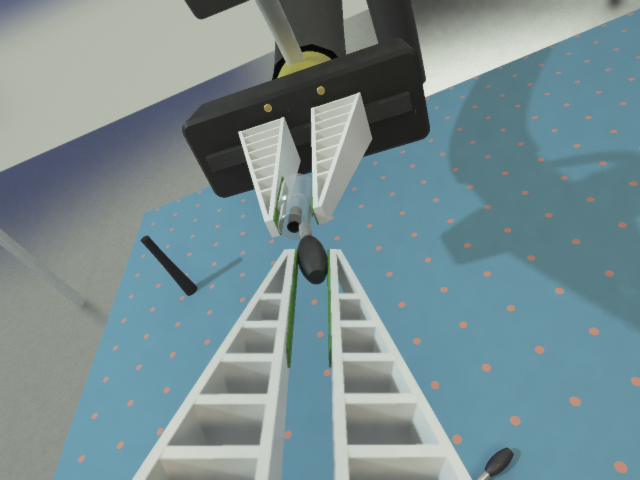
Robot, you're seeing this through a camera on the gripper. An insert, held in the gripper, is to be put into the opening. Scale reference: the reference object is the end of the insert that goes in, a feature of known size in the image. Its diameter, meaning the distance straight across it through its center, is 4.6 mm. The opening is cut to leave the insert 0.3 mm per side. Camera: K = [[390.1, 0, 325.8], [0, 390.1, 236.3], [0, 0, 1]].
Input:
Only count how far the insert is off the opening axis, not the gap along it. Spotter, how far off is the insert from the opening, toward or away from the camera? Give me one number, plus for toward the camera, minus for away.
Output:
+2 mm
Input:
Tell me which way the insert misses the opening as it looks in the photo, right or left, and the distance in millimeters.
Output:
Right, 4 millimeters
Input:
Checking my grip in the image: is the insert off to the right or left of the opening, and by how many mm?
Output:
Right, 4 mm
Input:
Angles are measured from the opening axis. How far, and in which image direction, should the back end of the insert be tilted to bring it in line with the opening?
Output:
8° to the left
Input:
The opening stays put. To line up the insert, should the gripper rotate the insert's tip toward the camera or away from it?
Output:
Rotate the tip 6° toward the camera.
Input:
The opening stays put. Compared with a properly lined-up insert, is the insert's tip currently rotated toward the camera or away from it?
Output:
The tip is rotated 6° away from the camera.
